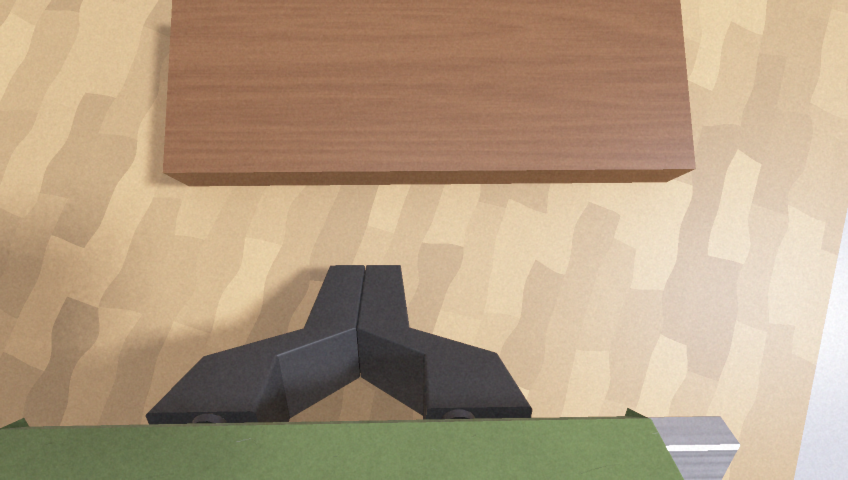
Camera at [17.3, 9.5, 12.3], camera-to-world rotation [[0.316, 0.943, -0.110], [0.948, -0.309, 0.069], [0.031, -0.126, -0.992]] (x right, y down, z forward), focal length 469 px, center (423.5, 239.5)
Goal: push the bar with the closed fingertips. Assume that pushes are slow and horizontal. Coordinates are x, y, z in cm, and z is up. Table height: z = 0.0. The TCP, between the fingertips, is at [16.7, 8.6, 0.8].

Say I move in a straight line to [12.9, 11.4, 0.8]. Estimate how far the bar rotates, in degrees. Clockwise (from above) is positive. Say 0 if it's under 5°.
0

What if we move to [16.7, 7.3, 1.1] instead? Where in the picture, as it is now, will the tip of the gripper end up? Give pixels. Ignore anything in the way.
[314, 305]

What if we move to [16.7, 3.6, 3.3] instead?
[94, 371]

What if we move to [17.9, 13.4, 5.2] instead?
[667, 254]

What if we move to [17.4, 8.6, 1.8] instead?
[372, 319]

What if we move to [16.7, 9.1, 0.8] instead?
[388, 281]

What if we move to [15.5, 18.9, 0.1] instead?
[714, 126]
